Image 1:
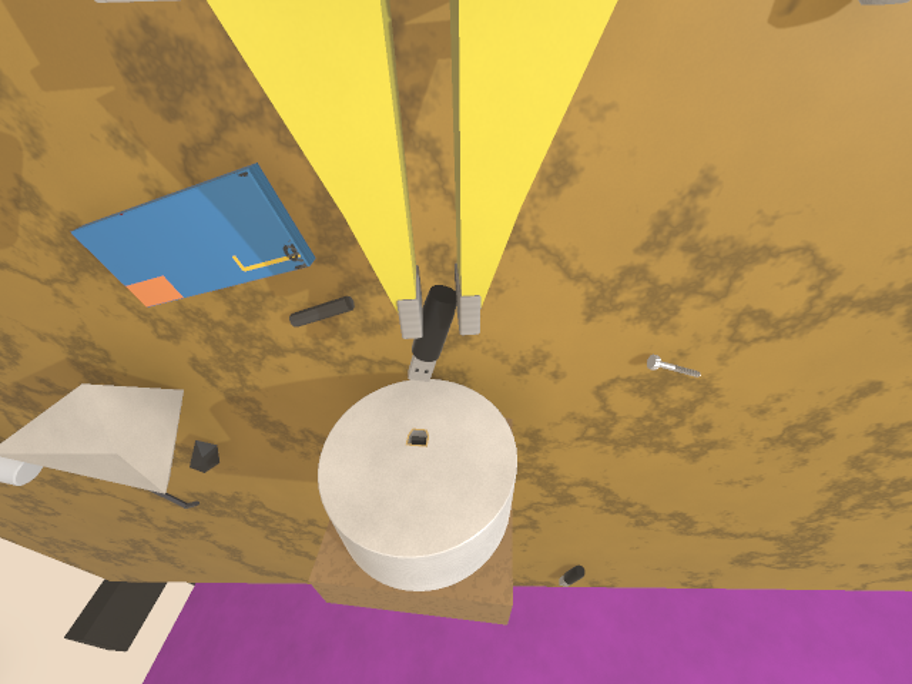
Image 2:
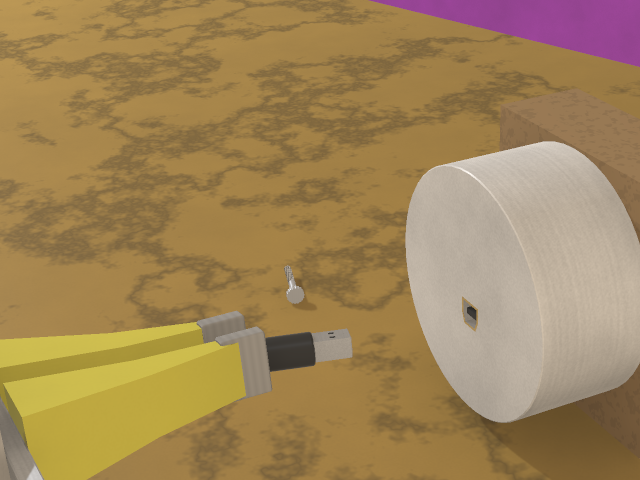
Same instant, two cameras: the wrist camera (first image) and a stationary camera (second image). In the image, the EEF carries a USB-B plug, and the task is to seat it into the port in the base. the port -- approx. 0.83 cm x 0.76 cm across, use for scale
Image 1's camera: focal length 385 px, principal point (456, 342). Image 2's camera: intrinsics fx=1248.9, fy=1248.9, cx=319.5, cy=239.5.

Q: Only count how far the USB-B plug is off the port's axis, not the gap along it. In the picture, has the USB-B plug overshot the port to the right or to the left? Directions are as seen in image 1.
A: It has overshot to the right.
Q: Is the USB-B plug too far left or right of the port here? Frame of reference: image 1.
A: right
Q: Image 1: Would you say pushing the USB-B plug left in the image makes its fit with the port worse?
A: No
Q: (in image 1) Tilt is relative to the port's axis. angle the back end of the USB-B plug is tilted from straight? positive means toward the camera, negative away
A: +3°
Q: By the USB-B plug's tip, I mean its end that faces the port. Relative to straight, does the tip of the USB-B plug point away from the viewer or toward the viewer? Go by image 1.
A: away
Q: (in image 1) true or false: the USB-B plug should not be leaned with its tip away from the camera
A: true
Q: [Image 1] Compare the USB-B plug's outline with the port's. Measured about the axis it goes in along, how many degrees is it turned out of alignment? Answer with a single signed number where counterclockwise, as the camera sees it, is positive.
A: +10 degrees
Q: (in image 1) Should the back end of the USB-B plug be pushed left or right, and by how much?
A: Left, 17°
